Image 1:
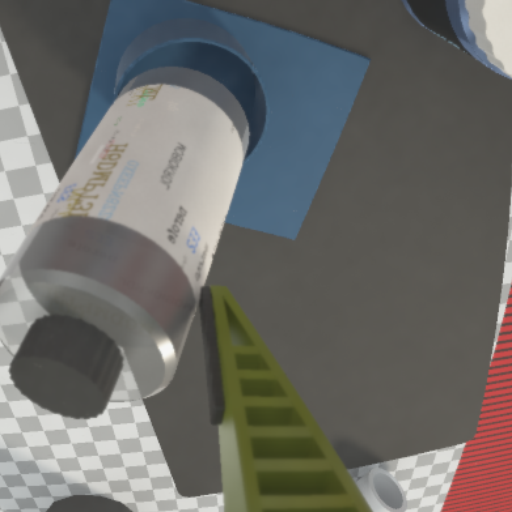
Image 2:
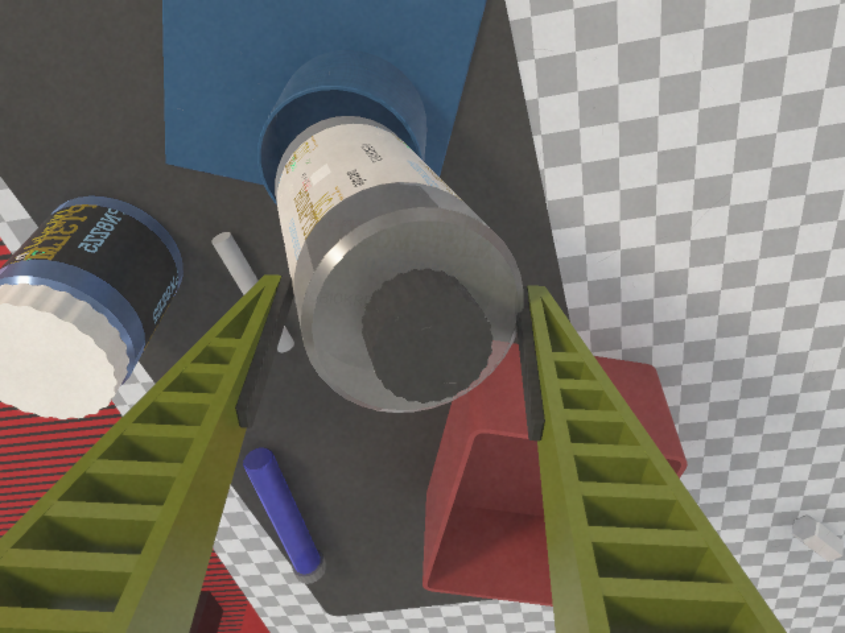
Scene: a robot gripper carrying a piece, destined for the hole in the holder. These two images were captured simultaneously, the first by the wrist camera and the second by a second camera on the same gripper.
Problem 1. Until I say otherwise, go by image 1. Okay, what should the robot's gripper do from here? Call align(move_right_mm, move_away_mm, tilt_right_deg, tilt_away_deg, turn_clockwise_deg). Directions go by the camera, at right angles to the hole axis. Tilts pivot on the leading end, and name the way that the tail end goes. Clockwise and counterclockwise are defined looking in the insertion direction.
align(3.9, 1.4, 19, -8, 0)
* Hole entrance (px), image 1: (191, 114)
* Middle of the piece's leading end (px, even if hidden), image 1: (181, 125)
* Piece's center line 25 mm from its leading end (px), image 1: (162, 166)
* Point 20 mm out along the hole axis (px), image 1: (195, 134)
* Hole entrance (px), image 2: (340, 168)
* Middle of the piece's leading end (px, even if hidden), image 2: (347, 187)
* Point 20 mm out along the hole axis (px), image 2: (331, 196)
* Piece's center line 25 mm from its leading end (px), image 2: (359, 211)
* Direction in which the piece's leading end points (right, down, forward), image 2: [-0.24, -0.44, 0.86]
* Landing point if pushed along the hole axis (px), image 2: (352, 169)
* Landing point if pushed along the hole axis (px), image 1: (180, 112)
